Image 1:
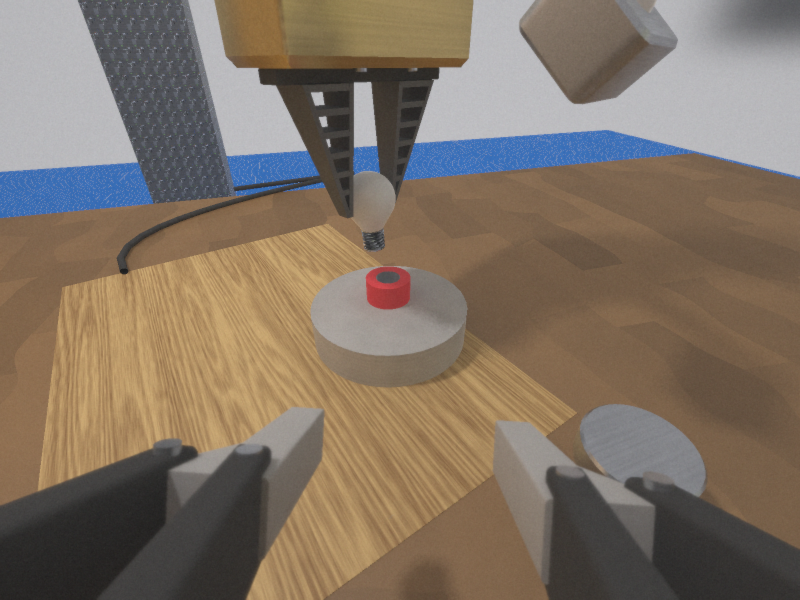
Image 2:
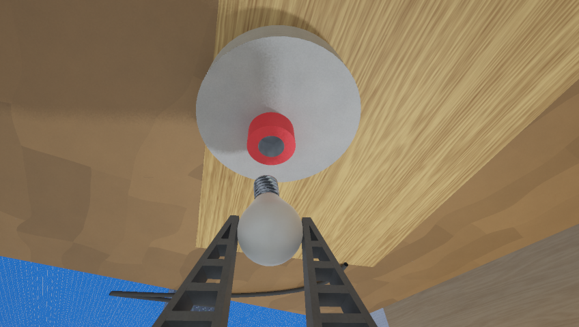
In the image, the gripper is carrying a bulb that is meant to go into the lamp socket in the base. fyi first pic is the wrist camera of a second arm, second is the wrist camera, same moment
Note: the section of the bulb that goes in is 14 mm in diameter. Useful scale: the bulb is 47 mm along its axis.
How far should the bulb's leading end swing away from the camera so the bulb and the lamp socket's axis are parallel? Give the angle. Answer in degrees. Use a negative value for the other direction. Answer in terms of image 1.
-3

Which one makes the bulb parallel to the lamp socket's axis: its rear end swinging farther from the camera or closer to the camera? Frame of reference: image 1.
Farther

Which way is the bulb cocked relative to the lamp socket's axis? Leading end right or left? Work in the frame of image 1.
Right

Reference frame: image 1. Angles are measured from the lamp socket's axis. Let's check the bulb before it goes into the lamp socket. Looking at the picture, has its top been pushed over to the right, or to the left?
Left

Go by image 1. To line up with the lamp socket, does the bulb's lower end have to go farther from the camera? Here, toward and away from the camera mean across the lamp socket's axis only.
No
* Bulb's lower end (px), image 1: [374, 247]
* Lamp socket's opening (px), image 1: [388, 277]
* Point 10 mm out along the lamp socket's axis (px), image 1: [387, 263]
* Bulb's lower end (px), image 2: [265, 183]
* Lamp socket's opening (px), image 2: [271, 146]
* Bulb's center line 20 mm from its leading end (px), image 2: [268, 210]
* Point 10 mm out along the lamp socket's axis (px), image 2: [271, 157]
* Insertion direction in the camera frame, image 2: [-0.03, -0.66, 0.75]
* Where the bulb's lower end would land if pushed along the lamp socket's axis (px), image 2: [265, 165]
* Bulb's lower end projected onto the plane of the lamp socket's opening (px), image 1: [375, 267]

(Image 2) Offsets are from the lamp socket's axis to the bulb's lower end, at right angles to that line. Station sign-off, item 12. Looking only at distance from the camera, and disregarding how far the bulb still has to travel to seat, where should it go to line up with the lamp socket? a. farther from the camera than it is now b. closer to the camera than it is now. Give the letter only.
b

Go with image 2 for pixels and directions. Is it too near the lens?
No
